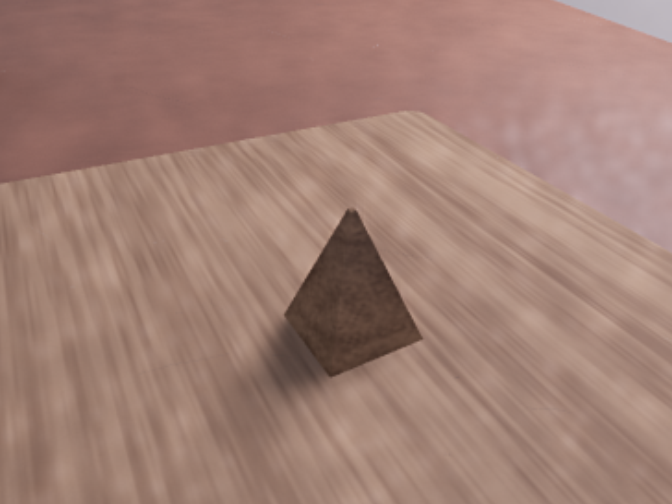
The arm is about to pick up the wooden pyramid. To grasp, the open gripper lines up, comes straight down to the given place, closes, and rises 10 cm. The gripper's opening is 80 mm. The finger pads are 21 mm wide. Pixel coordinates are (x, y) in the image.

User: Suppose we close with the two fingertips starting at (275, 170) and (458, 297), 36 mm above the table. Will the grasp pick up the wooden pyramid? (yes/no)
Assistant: yes
